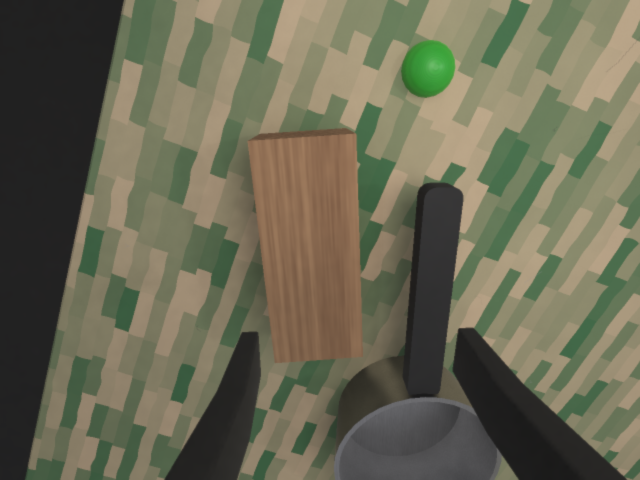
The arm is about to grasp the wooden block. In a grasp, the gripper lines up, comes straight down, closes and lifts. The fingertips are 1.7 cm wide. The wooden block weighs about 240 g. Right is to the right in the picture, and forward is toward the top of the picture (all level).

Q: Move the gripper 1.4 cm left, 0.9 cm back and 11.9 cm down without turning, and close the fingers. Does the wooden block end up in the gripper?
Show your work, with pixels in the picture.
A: Open fingertips: (259, 248) and (360, 247)
Their height above the table: 3.4 cm
Way in: clear.
The fingers overlap it by 2.0 cm from their tips.
Width at the pads: 5.6 cm
Once gripped, the pads press on it head-on.
Weight: about 240 g
Center of mass: (310, 244), 0.2 cm horizontally from the middle of where it's gripped
The pads can hold that.
Answer: Yes.

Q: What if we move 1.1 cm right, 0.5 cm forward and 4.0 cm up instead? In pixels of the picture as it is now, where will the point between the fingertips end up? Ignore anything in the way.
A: (432, 443)

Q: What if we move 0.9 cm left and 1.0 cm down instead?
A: (328, 335)

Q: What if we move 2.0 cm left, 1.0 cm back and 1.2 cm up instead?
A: (294, 408)

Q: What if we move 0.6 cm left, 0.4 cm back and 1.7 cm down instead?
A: (335, 333)

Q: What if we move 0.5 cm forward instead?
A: (358, 339)

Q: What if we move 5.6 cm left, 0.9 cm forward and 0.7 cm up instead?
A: (167, 344)

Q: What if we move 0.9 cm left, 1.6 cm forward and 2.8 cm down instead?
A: (326, 270)
